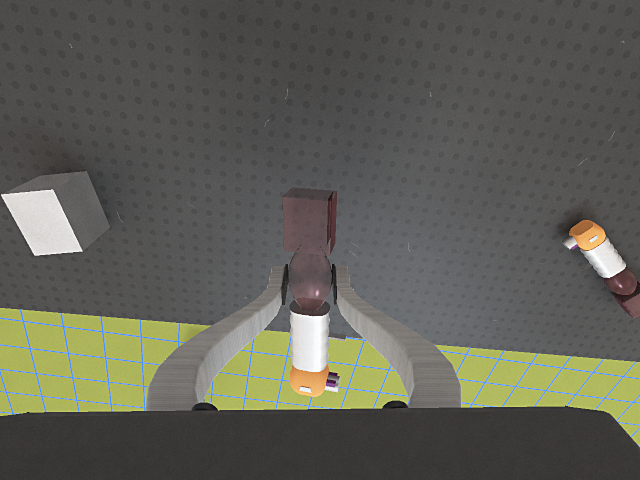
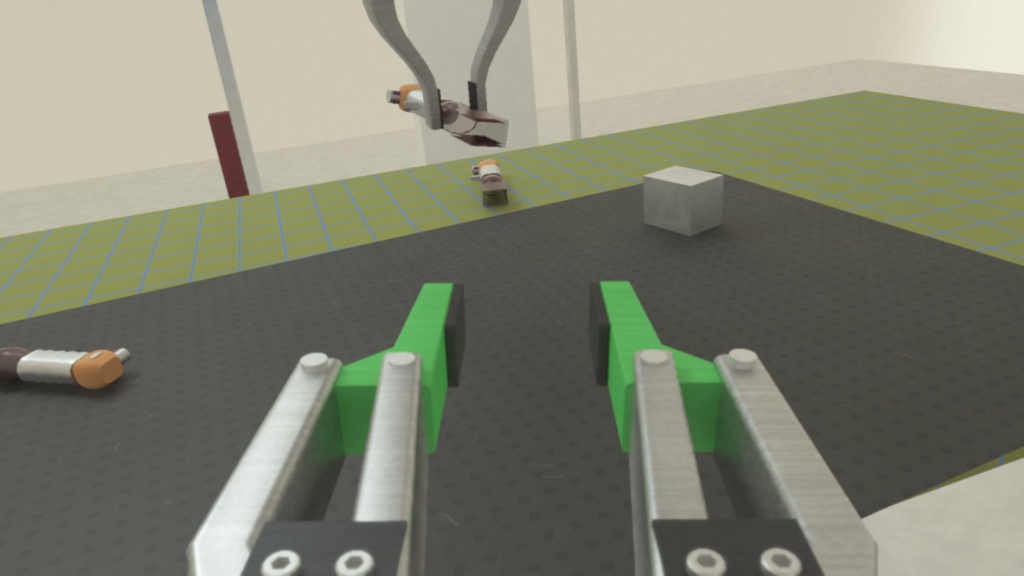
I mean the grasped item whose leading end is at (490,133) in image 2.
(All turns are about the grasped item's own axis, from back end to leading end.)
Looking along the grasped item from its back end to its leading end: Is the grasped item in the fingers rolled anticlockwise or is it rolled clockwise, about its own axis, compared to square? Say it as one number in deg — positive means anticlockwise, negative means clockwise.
13.0
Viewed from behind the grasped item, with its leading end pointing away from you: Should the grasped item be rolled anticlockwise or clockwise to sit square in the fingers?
Clockwise
